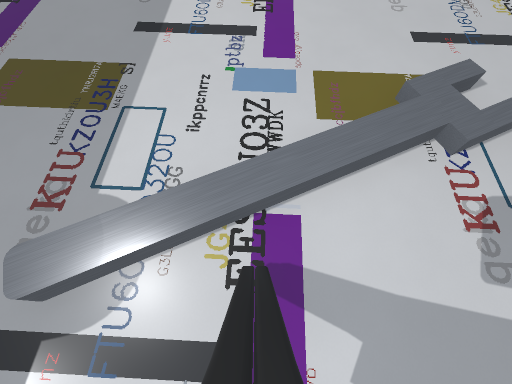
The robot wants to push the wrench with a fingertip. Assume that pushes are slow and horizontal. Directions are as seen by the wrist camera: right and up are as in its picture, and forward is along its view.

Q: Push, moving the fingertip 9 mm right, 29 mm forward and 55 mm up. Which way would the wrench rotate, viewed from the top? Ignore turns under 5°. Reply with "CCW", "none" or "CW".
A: CW

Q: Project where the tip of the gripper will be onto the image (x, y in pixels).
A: (270, 160)

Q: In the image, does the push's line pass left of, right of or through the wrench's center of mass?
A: Left of it

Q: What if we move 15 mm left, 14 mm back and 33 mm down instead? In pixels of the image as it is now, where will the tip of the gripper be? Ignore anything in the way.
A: (215, 372)
